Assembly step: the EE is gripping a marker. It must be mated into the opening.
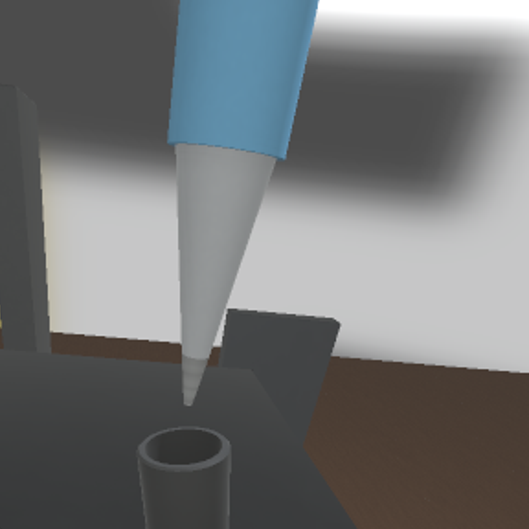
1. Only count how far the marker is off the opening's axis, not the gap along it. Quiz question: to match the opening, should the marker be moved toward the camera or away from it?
Away from it

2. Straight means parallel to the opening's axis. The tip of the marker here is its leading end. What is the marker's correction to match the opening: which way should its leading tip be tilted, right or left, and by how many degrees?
Right, 10.8 degrees

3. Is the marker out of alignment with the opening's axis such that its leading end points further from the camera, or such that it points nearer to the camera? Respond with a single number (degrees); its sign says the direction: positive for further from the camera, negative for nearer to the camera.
-0.5

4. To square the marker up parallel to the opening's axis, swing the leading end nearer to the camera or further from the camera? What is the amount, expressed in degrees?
0.5° further

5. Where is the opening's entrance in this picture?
(183, 445)

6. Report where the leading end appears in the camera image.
(187, 404)

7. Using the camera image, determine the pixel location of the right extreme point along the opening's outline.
(222, 443)

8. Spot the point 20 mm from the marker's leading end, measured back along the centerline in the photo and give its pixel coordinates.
(214, 226)

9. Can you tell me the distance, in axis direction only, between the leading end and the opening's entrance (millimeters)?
9

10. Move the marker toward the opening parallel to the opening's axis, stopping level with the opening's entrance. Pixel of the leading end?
(190, 460)

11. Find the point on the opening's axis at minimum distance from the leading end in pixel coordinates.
(180, 391)

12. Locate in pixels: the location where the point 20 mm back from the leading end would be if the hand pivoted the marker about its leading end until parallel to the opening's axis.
(180, 226)
